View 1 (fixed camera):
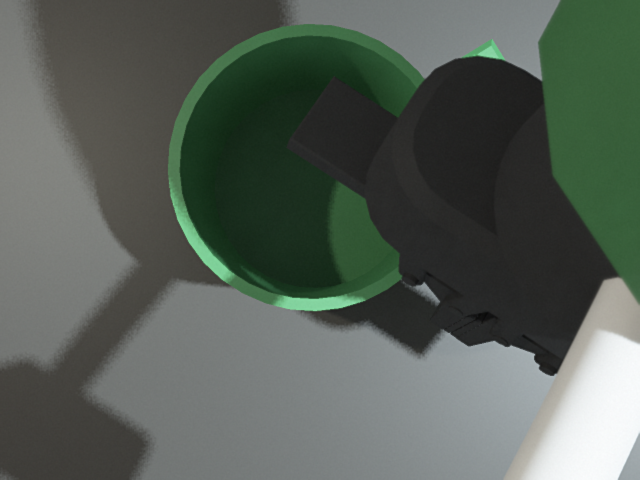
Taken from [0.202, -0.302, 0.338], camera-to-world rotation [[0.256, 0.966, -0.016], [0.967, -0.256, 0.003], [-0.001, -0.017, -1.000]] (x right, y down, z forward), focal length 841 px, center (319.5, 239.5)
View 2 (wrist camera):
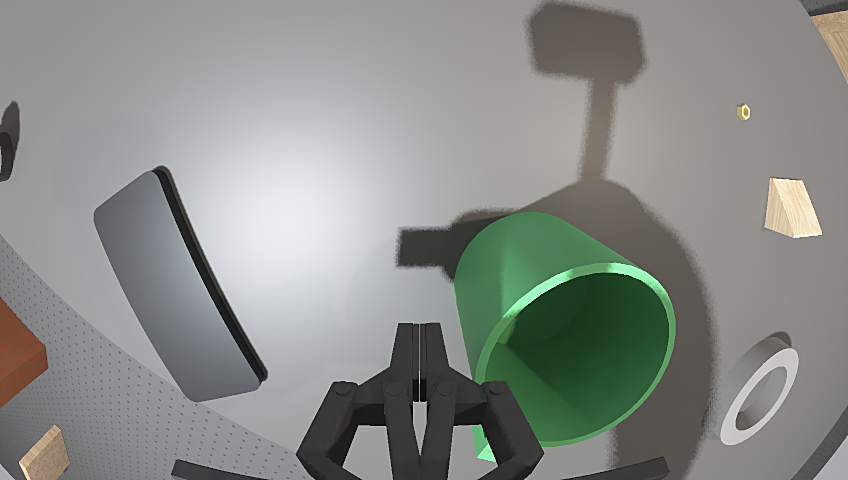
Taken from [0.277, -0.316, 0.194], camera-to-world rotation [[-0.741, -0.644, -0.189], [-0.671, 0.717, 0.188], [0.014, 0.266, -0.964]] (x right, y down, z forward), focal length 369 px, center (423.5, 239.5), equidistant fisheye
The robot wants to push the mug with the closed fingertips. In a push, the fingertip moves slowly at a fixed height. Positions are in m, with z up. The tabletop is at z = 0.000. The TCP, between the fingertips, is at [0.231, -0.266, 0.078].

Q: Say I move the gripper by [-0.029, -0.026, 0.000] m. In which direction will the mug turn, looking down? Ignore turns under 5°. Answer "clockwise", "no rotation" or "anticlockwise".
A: clockwise

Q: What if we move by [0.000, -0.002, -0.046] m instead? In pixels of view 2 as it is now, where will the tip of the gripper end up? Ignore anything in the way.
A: [422, 283]

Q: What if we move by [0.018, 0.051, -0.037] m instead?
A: [321, 341]

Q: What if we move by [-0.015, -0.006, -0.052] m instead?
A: [450, 292]

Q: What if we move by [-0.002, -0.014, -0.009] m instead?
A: [448, 302]
